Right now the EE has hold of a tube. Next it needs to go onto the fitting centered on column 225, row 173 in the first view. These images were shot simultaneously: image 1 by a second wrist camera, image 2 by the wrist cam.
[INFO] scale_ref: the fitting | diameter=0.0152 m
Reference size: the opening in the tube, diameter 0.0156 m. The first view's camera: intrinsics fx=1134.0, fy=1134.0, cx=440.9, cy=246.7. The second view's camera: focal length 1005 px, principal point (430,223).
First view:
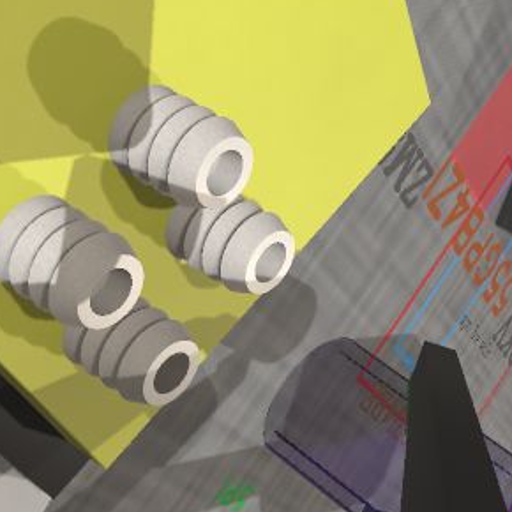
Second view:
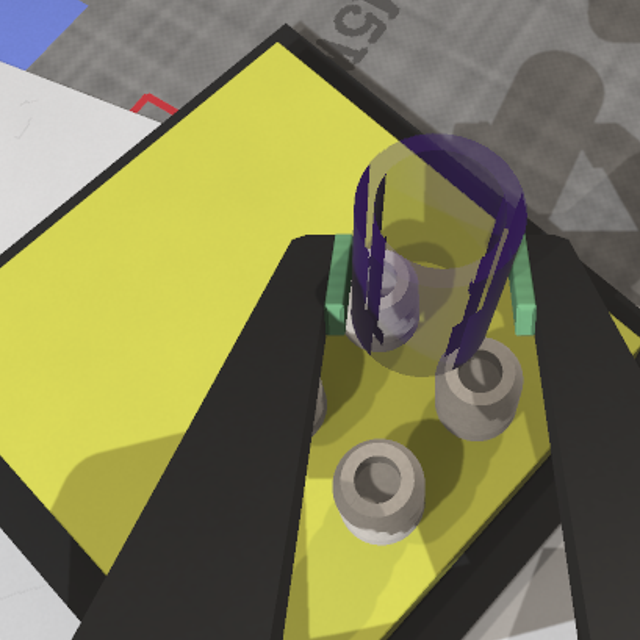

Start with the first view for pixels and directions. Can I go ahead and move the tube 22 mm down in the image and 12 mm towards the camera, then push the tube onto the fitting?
Not yet. That move goes the wrong way. Tilt the tube's back end 4° up in the image and 2° towards the camera, pivoting on its leading end. Move the tube 22 mm up in the image and 12 mm towards the camera. Then slide it straight on.
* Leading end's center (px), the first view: (311,394)
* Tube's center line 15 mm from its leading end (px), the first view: (386,451)
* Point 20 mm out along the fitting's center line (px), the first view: (323,227)
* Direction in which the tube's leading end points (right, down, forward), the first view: [-0.77, -0.49, 0.41]
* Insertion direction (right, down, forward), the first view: [-0.79, -0.42, 0.44]
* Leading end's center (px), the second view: (420,310)
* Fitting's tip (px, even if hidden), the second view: (272,377)
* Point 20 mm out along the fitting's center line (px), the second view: (253,337)
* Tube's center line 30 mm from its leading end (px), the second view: (438,218)
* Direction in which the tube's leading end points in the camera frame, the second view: [-0.08, 0.44, 0.89]
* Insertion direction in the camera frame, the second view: [0.00, 0.44, 0.90]
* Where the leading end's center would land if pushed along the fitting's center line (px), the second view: (421,365)
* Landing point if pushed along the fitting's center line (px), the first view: (192,318)

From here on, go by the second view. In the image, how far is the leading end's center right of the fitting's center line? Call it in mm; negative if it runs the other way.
+25

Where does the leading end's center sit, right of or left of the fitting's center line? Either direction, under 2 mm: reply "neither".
Right
